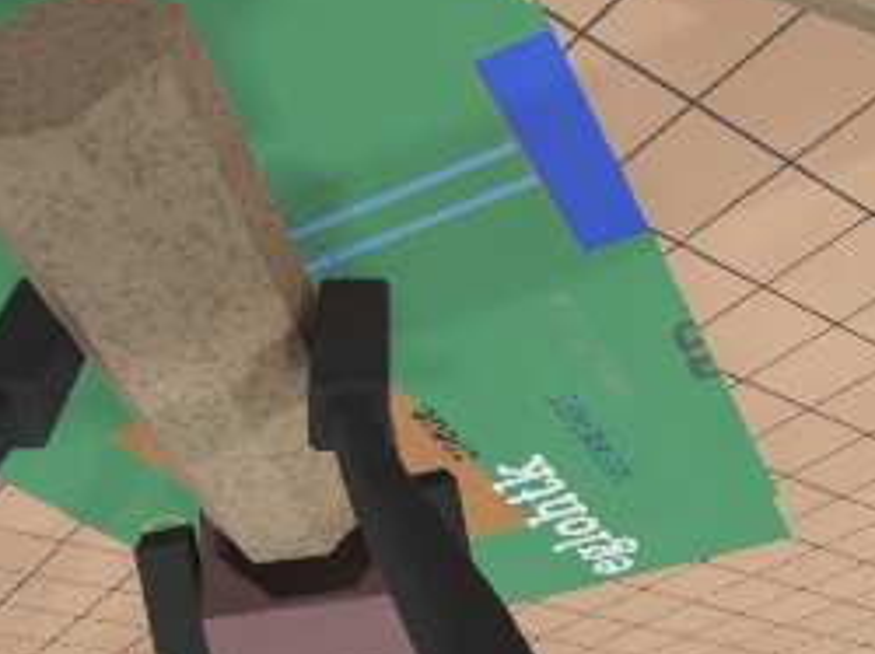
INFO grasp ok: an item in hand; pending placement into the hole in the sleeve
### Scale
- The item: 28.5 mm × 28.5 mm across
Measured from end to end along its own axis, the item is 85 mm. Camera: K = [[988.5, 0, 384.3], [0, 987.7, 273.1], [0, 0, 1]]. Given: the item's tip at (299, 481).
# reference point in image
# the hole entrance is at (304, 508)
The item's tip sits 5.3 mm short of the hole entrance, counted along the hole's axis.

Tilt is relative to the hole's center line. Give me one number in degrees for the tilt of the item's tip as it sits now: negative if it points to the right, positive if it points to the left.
-15°
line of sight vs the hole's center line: 31 degrees
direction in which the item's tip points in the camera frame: [0.25, 0.67, 0.70]
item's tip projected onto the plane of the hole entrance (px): (301, 499)
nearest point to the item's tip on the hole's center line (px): (303, 491)
